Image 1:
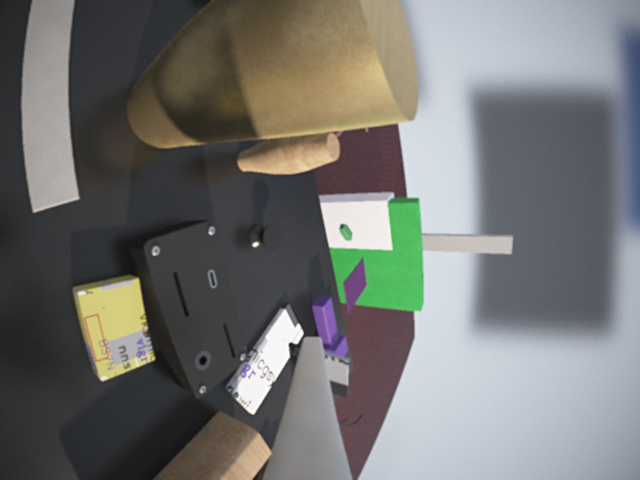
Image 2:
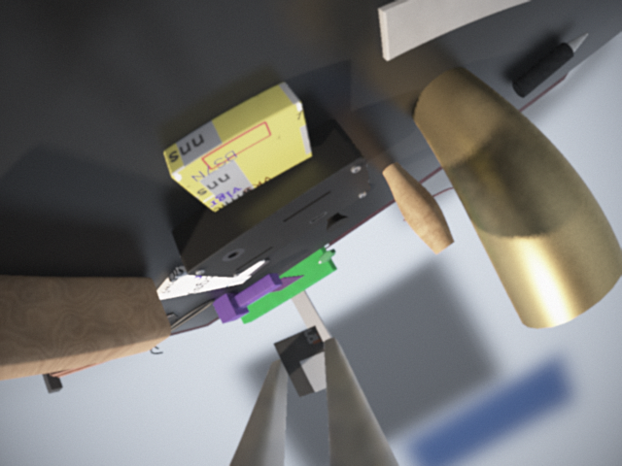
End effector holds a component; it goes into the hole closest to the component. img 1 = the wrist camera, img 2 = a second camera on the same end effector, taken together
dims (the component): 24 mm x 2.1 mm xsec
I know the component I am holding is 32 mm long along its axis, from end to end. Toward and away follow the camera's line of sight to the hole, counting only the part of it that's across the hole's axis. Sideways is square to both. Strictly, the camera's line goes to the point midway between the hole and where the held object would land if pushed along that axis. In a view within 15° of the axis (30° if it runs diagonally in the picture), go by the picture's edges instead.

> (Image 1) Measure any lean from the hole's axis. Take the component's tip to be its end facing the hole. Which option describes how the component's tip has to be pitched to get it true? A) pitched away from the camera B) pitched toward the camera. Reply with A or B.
A

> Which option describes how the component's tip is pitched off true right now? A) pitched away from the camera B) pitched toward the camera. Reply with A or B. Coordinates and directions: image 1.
B

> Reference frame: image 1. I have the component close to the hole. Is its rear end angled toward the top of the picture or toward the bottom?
Bottom

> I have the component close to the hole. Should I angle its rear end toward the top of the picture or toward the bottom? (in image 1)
Top

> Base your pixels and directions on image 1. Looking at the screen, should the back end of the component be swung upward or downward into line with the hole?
upward
